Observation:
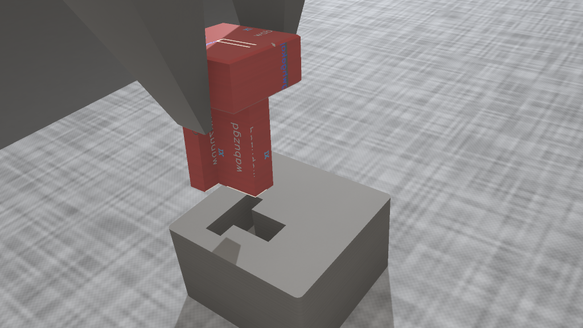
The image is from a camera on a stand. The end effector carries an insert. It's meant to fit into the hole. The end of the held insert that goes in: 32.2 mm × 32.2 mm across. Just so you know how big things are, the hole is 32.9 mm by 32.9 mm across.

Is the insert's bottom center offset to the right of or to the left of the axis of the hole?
Left
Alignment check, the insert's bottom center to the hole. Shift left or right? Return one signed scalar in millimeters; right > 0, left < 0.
3.2
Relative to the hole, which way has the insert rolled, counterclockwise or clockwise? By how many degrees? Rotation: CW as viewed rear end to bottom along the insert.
Counterclockwise, 1 degree
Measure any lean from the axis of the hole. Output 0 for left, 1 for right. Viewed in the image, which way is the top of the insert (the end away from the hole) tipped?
1
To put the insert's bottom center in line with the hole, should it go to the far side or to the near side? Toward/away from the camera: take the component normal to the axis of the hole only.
Near side
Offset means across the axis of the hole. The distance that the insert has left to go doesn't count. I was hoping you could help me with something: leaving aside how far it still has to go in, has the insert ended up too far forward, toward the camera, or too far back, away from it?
back
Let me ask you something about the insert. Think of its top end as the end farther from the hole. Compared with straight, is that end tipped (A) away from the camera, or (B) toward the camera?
A
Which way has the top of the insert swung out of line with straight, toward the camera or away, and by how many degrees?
Away from the camera, 6°
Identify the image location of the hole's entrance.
(251, 221)
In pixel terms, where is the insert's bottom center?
(238, 181)
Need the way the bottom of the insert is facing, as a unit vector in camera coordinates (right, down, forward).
[0.03, 0.88, 0.47]
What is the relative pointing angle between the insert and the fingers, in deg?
11 degrees
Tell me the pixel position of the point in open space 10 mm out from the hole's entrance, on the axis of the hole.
(249, 206)
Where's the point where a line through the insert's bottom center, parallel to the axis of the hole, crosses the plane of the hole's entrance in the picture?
(244, 217)
